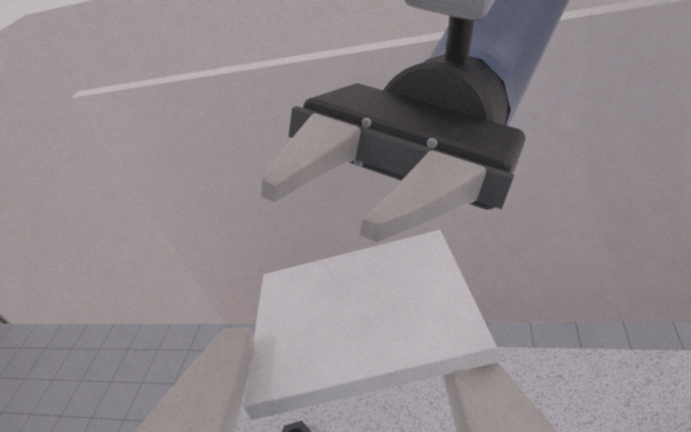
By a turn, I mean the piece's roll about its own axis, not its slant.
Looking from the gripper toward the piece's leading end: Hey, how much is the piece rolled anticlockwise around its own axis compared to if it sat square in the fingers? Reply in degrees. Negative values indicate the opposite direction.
14
